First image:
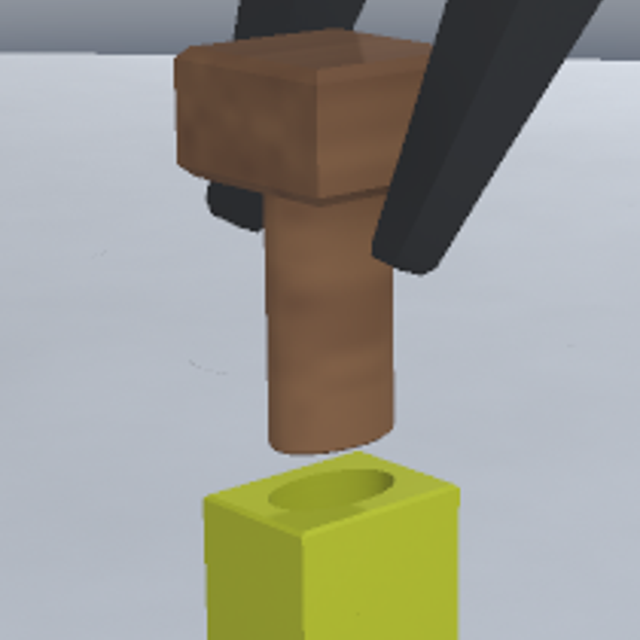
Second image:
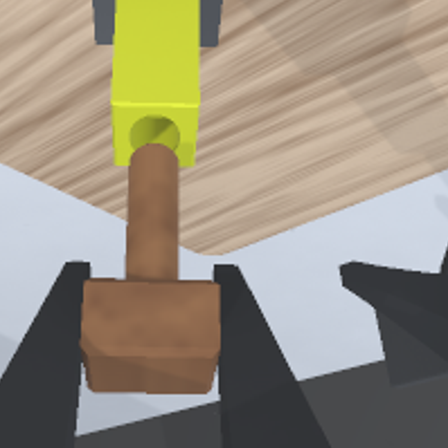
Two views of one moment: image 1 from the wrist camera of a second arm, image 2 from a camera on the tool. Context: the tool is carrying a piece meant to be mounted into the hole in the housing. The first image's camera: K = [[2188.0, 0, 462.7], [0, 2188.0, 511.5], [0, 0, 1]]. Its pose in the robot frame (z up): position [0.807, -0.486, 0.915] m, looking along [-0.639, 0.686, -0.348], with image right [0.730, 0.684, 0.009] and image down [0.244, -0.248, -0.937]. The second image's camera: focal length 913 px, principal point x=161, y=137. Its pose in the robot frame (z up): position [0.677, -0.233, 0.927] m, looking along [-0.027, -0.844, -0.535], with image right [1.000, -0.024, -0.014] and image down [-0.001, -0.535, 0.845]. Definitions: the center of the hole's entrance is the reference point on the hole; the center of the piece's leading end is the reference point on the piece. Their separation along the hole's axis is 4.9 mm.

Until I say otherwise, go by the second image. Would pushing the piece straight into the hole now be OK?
Yes. It's lined up and straight, so push it straight in.
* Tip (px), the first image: x=332, y=437
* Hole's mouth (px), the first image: x=332, y=489
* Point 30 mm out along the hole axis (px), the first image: x=328, y=158
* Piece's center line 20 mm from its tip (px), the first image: x=329, y=217
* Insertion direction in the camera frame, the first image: [-0.01, 0.94, 0.35]
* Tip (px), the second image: x=154, y=163
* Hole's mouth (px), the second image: x=154, y=137
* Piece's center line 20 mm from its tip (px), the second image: x=151, y=279
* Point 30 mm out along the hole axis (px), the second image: x=151, y=312
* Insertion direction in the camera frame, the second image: [0.01, -0.84, 0.54]
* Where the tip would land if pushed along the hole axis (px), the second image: x=154, y=137
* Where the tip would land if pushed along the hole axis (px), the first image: x=332, y=488
